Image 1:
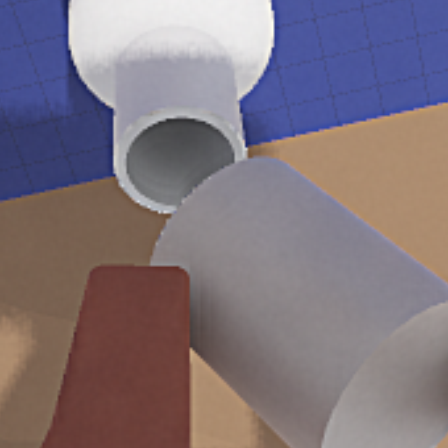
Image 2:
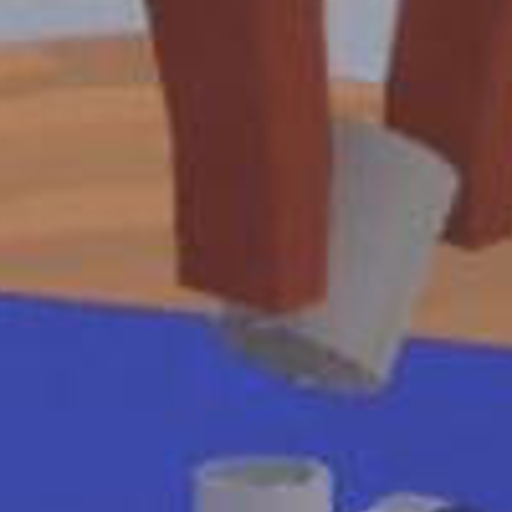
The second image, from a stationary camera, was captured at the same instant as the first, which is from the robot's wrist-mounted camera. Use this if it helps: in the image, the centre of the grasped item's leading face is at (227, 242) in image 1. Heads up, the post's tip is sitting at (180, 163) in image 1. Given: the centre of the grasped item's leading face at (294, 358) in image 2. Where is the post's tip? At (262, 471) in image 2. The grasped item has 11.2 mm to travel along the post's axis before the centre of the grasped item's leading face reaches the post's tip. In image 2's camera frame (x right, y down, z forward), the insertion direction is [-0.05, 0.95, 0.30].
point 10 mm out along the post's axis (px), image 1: (184, 226)
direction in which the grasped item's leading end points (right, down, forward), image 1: [-0.56, -0.40, 0.72]
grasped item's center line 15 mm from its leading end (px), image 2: (344, 224)
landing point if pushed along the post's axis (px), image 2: (295, 465)
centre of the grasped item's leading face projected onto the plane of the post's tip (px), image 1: (219, 170)
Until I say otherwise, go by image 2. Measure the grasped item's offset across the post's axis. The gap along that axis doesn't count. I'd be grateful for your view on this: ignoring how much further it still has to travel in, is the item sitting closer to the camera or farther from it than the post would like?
farther
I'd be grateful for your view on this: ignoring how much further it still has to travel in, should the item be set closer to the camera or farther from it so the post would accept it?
closer
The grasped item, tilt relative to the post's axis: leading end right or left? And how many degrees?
20° left
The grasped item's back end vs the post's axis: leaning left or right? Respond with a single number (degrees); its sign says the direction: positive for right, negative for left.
20
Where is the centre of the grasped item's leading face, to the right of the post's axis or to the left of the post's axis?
right
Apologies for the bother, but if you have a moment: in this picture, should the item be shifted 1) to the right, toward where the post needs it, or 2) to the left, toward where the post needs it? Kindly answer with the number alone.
2
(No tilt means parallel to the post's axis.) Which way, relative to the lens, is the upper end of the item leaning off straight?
Away from the lens
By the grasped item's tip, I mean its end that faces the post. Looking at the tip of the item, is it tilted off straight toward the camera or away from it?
Toward
